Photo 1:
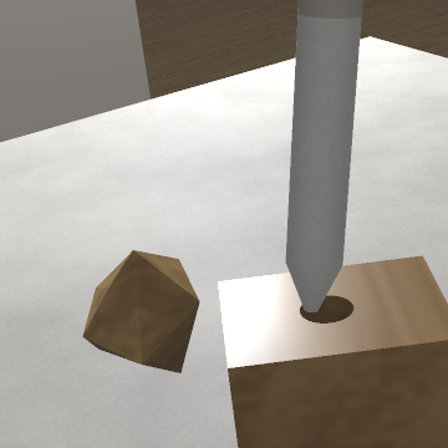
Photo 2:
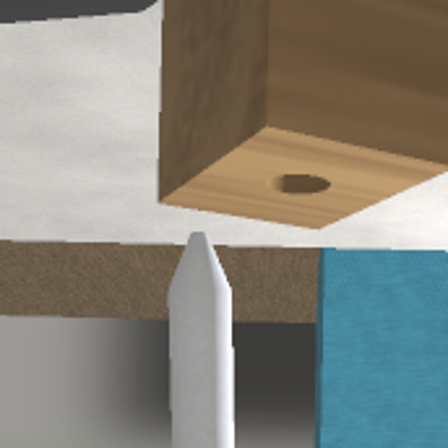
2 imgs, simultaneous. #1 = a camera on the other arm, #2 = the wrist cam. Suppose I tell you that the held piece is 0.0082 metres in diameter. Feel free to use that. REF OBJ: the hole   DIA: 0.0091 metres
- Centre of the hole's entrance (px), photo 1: (326, 309)
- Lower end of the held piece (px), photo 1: (311, 309)
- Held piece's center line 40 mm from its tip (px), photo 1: (328, 26)
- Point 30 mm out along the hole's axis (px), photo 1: (315, 138)
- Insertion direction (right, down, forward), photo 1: [0.10, 0.85, 0.52]
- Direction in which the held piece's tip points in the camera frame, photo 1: [-0.03, 0.91, 0.41]
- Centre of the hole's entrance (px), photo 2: (298, 184)
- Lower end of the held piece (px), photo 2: (198, 232)
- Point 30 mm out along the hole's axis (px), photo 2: (294, 396)
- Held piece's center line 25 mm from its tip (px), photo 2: (202, 425)
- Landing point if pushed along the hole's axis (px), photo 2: (200, 154)
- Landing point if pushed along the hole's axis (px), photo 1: (315, 367)
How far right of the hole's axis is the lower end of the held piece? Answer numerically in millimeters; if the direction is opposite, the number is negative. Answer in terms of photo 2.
-13
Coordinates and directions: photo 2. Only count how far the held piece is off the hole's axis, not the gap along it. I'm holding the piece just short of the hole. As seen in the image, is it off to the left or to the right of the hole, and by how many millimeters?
To the left, 13 mm
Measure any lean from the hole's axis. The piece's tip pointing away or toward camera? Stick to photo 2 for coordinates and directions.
toward
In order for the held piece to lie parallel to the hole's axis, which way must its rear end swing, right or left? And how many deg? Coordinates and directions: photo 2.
Left, 2°
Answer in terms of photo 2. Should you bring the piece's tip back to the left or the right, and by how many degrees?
The right, 2°
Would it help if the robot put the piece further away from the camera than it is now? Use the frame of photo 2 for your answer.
Yes
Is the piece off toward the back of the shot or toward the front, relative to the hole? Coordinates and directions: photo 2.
Toward the front
